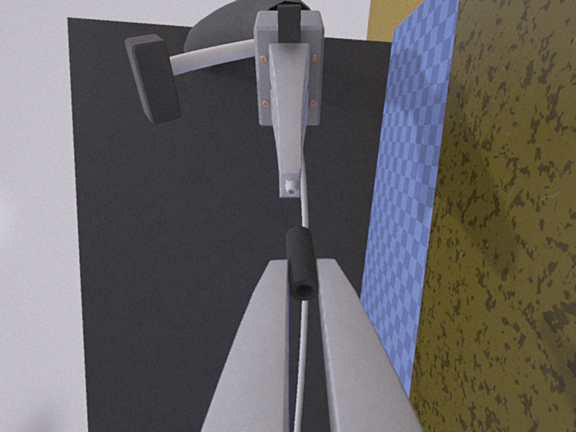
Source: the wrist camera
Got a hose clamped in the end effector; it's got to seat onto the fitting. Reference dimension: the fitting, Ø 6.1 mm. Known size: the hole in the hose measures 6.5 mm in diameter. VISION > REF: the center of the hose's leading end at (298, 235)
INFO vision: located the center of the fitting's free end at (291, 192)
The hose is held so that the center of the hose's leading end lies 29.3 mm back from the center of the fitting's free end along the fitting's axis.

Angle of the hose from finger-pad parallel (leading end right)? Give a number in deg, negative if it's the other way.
-2.2
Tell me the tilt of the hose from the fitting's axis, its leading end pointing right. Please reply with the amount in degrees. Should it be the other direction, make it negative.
-2.5
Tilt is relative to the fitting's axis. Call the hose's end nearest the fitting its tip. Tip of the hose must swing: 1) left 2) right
2
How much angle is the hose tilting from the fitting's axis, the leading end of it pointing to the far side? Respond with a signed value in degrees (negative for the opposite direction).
6.3
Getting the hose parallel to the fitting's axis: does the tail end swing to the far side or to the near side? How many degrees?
6.3 deg to the far side
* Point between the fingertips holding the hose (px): (302, 268)
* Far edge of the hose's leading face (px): (298, 245)
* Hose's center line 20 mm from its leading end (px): (302, 268)
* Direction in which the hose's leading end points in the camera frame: [-0.04, -0.59, 0.80]
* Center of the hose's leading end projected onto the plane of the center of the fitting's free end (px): (297, 192)
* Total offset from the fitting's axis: 2.8 mm
